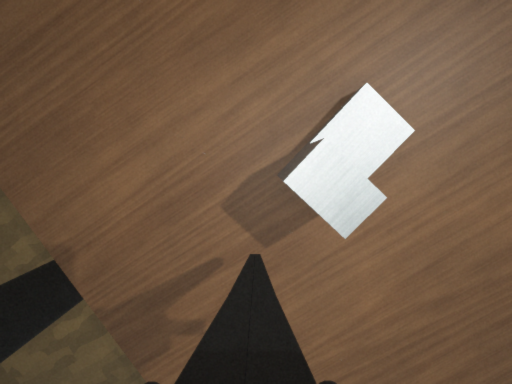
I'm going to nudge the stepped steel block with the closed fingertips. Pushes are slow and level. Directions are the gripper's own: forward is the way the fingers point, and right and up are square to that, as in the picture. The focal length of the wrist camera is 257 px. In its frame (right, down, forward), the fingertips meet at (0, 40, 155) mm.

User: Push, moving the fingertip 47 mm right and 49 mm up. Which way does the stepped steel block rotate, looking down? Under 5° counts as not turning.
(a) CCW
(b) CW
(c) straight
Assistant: c

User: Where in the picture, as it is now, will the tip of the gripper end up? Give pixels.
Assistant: (334, 174)
